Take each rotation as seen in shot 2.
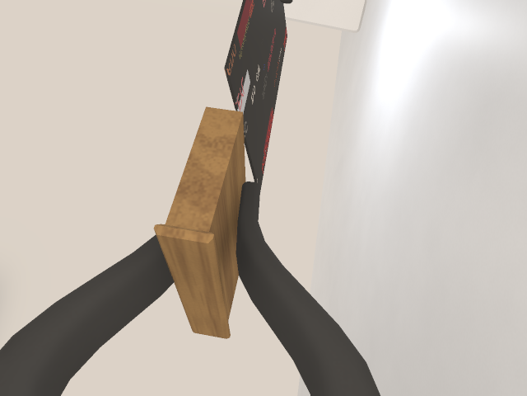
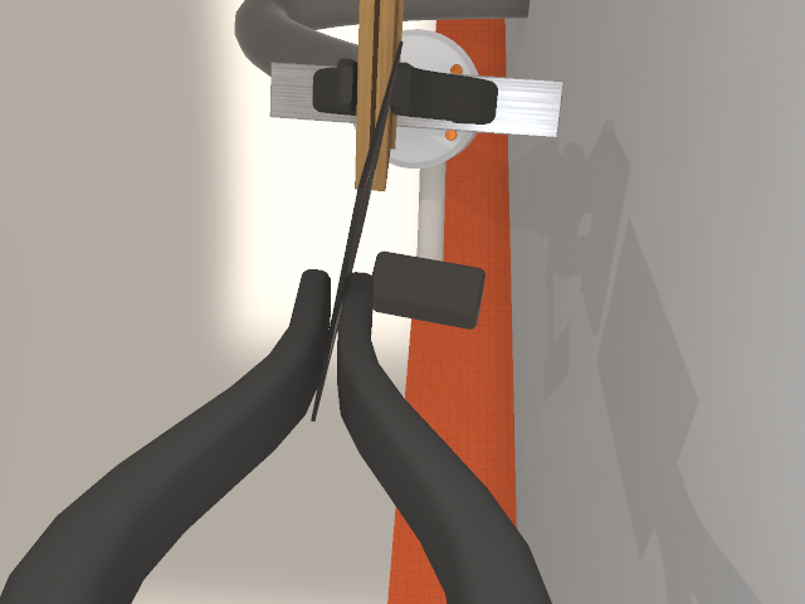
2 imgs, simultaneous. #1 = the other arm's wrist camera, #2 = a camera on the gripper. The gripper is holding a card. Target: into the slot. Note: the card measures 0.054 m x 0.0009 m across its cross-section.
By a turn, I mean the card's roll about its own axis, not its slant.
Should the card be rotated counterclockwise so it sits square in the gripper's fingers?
yes
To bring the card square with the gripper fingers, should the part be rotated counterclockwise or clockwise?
counterclockwise
